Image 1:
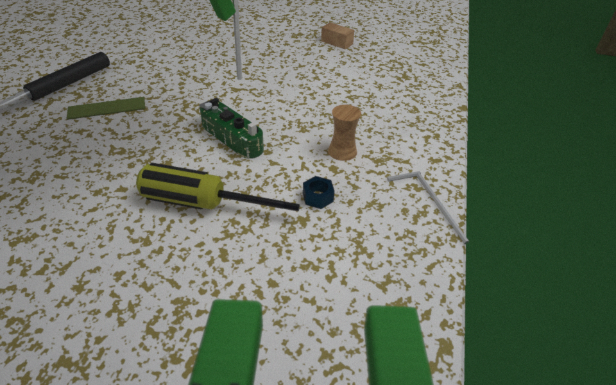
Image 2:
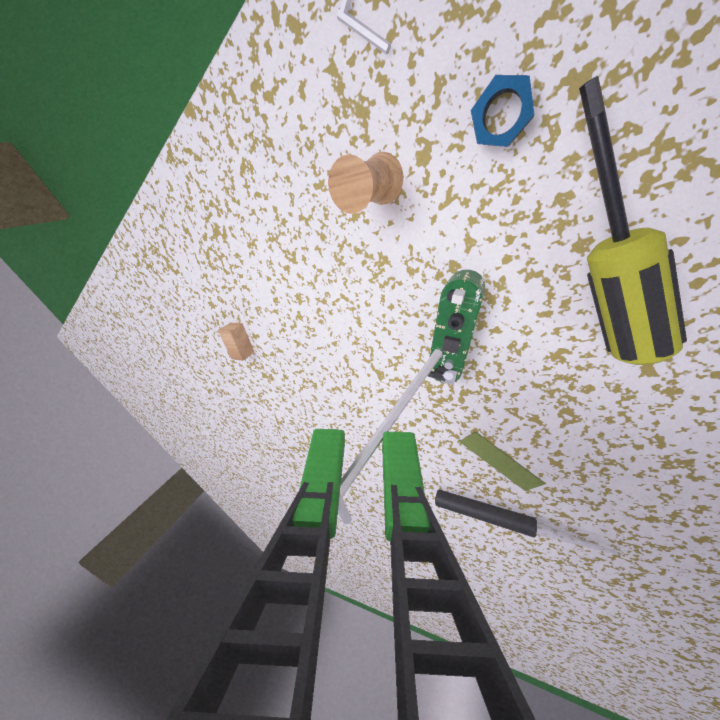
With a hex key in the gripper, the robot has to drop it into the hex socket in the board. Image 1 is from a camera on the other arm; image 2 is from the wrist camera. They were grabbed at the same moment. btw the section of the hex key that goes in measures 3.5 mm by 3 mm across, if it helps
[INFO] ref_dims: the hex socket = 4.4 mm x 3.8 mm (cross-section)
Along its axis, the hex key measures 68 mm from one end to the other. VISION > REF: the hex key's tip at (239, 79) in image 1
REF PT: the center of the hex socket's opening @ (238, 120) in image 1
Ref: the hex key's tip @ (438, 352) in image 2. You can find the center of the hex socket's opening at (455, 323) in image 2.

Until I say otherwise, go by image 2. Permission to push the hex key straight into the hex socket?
No. Tilt the hex key's back end 8.4° right and 13.6° closer to the camera, pivoting on its tip. Move the hex key 1.6 mm right and 4.1 mm farther from the camera. Then slide it straight in.

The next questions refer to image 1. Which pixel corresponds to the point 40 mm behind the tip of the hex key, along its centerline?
(236, 15)

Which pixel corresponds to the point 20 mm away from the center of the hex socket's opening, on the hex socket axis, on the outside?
(236, 96)

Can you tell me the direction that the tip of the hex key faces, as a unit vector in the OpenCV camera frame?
[-0.02, 0.89, 0.46]

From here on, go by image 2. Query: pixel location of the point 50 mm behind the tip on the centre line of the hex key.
(368, 450)

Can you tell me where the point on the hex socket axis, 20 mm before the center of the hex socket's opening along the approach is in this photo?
(446, 343)

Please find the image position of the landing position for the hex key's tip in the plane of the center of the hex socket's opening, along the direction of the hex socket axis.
(455, 315)

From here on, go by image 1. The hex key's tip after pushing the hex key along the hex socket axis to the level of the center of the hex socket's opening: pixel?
(243, 122)
